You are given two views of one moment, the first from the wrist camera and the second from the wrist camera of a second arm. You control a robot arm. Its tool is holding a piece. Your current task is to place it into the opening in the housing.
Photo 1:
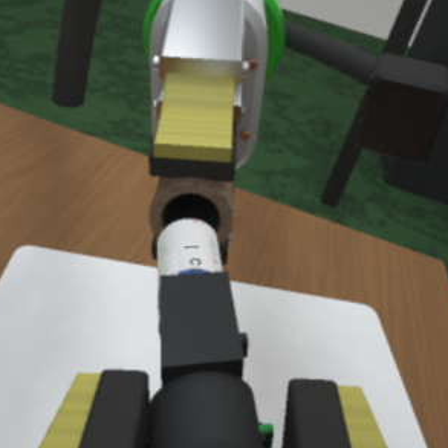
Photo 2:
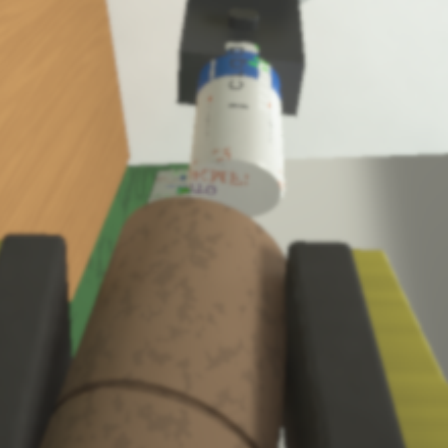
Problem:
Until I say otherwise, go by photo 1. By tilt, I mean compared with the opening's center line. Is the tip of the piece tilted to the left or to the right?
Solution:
The tip is tilted to the left.

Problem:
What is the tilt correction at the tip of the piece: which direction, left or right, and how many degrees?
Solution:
Right, 10°
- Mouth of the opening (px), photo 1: (190, 219)

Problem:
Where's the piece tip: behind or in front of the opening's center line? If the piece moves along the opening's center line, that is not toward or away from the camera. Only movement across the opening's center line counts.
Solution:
In front

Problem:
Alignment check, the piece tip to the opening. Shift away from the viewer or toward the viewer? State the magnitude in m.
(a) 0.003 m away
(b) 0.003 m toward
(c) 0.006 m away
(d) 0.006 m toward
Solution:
a
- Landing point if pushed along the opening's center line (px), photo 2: (221, 269)

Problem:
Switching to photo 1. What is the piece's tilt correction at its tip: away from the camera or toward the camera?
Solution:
The tip needs 6° away from the camera.

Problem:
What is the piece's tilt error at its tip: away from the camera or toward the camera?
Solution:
The tip is off by 6° toward the camera.
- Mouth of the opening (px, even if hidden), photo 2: (201, 266)
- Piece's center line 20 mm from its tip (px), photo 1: (193, 309)
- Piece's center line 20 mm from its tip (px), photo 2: (238, 88)
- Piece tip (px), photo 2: (235, 190)
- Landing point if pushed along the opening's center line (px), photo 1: (191, 211)
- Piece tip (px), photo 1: (187, 241)
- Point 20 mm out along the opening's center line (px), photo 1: (183, 267)
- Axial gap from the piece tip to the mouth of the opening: 0.013 m
